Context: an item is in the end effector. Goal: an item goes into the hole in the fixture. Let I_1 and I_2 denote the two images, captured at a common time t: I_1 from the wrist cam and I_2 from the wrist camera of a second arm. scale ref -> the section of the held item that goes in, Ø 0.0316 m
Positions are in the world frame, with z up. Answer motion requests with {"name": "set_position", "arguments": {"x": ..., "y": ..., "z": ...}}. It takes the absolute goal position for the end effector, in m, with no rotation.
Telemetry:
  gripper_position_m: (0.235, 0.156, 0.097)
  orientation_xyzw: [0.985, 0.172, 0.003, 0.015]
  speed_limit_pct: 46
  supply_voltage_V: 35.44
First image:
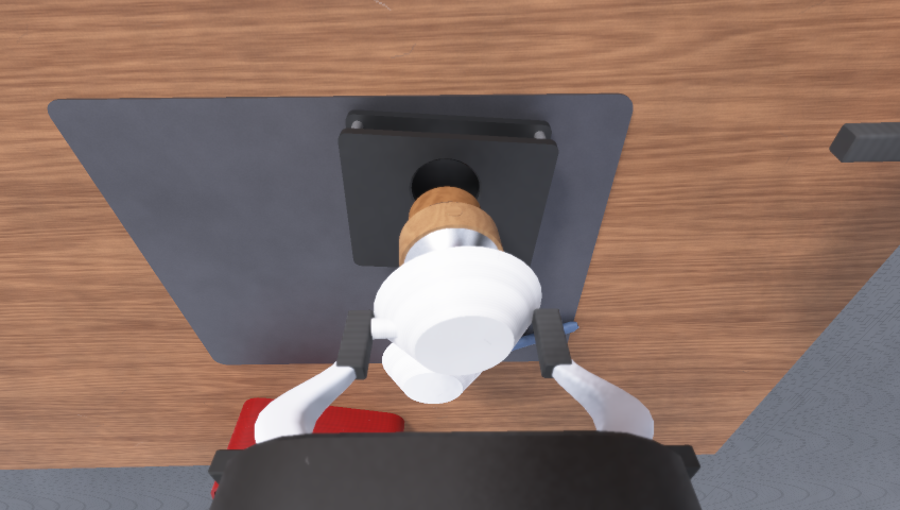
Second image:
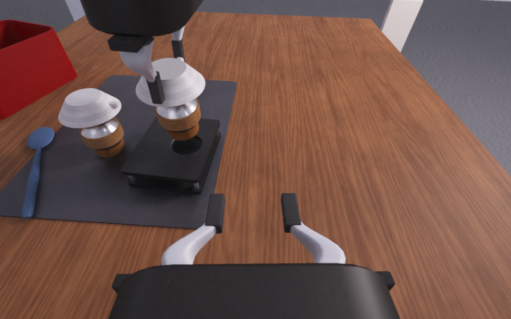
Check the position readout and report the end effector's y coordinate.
0.156 m

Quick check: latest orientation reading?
[0.985, 0.172, 0.003, 0.015]

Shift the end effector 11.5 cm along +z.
{"name": "set_position", "arguments": {"x": 0.235, "y": 0.156, "z": 0.212}}

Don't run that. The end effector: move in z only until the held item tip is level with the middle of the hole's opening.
{"name": "set_position", "arguments": {"x": 0.235, "y": 0.156, "z": 0.078}}
